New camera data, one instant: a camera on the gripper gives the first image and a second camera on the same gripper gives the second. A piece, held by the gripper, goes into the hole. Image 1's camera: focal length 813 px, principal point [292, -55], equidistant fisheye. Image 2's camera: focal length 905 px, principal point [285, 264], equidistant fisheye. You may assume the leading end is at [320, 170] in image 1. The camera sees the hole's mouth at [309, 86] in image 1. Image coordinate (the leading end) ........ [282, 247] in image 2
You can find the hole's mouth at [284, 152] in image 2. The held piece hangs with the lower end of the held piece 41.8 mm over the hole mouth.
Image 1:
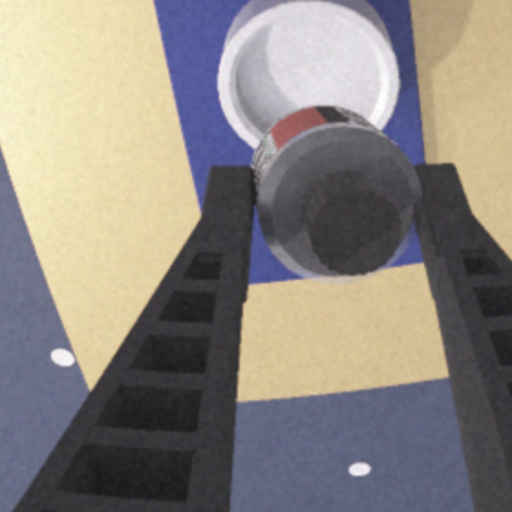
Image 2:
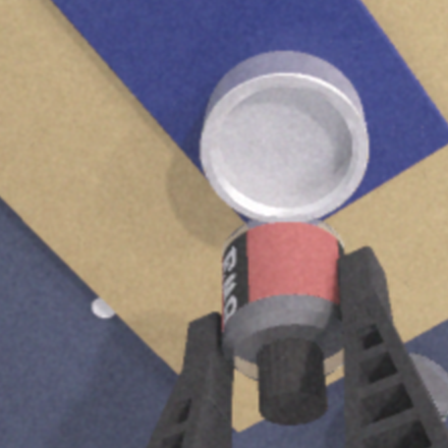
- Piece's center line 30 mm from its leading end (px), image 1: [345, 214]
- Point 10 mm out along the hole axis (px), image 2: [284, 170]
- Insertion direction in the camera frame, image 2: [0.00, -0.55, 0.84]
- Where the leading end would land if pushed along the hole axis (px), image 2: [282, 159]
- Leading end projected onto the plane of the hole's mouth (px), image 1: [314, 80]

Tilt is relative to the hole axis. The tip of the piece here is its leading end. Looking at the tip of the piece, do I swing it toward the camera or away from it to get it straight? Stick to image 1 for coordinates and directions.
Toward

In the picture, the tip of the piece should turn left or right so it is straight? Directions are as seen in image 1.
right

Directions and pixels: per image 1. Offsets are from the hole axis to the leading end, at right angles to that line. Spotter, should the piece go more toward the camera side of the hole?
No

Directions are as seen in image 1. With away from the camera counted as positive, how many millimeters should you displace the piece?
1.6 mm

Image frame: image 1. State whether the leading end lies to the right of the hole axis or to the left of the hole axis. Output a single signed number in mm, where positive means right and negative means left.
1.4

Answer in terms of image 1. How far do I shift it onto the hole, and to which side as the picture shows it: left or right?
1.4 mm to the left

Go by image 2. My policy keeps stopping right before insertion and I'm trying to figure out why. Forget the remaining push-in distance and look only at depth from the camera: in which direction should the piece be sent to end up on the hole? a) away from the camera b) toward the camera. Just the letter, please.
b

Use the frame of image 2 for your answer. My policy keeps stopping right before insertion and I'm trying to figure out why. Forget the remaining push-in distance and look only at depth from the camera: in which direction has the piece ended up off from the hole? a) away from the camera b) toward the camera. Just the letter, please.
a

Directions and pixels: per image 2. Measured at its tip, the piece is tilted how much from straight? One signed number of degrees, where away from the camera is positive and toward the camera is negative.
-18°

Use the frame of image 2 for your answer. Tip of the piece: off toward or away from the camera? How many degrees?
Toward, 18°

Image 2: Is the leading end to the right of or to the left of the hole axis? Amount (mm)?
Left, 0.4 mm
